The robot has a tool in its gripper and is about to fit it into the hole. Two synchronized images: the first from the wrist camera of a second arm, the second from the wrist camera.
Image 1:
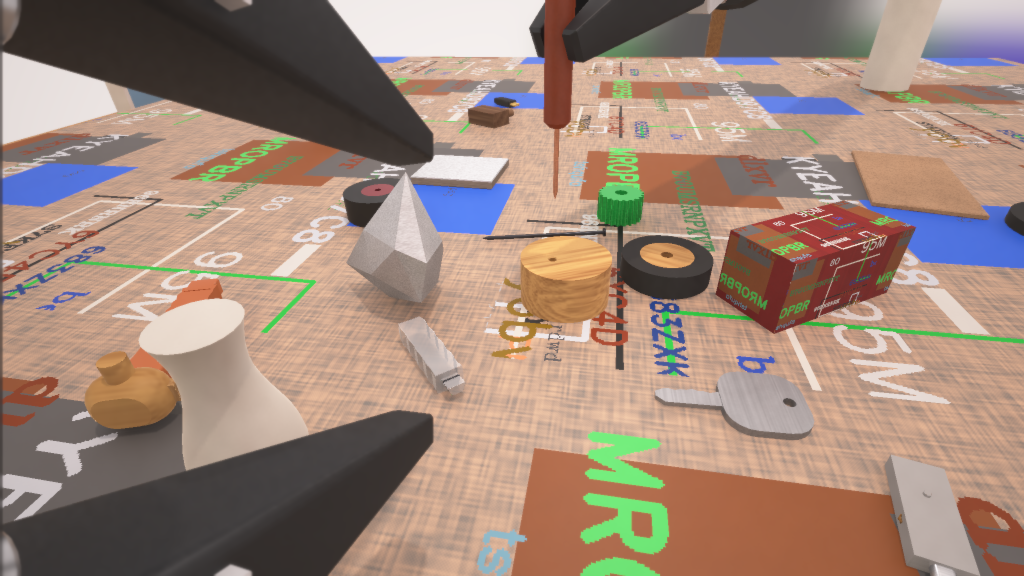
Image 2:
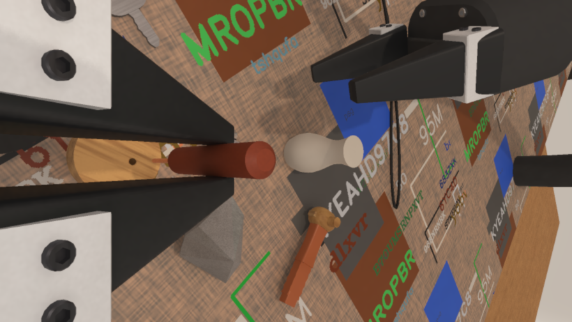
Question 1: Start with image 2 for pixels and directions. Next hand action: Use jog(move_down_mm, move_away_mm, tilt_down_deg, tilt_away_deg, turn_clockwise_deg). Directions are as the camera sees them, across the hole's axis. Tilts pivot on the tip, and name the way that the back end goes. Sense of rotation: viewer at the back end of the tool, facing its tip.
jog(0.4, 0.2, 0, 0, 0)
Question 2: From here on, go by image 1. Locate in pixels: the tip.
(555, 198)
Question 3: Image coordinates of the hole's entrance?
(552, 259)
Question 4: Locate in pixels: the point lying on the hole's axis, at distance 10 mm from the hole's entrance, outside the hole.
(553, 237)
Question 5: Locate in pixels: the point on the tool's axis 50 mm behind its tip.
(558, 61)
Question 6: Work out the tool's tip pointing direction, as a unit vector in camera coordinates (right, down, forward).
[0.02, 0.84, 0.54]
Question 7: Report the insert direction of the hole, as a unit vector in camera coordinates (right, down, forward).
[0.02, 0.84, 0.54]
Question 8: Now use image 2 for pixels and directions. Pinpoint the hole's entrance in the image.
(132, 161)
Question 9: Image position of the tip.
(151, 160)
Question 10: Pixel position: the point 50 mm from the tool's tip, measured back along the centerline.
(207, 160)
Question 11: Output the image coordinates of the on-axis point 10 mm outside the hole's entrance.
(139, 161)
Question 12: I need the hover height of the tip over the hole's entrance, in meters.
0.0272 m
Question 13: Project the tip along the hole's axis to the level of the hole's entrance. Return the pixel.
(132, 160)
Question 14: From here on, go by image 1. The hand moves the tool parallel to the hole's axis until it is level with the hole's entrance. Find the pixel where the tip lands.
(553, 259)
